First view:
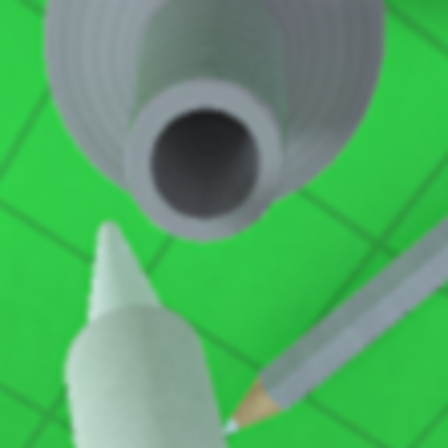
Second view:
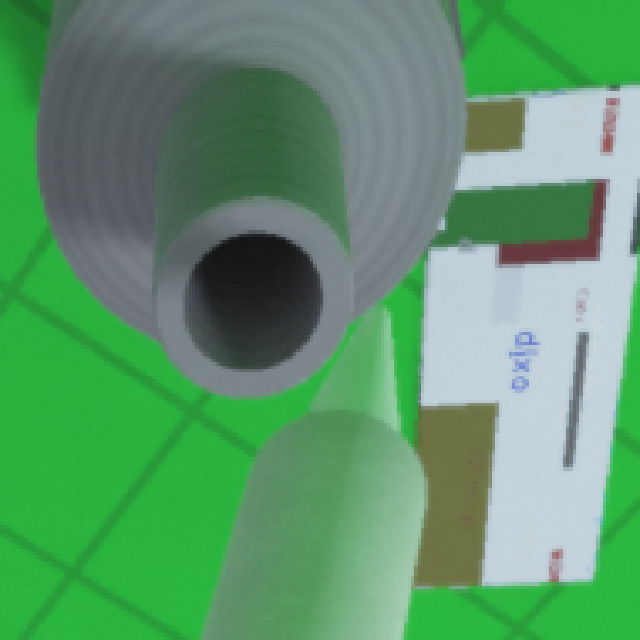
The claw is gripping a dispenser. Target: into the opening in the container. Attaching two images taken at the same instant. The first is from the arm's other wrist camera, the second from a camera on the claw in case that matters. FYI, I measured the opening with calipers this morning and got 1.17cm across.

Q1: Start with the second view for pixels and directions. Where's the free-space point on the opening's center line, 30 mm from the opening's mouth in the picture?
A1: (257, 487)

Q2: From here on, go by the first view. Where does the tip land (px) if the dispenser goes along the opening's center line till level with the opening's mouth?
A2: (114, 193)

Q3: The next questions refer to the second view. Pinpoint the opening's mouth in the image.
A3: (252, 303)

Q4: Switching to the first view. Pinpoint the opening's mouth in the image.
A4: (204, 164)

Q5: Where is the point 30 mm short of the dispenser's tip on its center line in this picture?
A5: (137, 380)

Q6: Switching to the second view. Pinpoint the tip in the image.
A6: (377, 316)

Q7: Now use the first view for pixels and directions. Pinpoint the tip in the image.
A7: (109, 230)

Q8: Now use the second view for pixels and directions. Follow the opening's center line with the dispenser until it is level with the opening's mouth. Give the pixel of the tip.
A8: (371, 267)

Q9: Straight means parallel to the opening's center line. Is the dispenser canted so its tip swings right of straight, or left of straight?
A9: Right

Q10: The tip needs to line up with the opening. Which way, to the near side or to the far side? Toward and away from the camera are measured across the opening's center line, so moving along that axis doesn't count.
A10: far side

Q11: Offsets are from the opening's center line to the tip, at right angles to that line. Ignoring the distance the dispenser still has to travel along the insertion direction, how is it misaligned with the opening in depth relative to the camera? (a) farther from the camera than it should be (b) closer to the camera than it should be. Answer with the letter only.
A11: b

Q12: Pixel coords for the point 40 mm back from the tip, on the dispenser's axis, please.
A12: (314, 586)

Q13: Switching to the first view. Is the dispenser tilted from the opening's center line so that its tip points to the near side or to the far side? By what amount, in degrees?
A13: far side, 1 degree

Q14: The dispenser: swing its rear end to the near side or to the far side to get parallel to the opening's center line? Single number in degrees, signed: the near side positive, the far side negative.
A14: -1
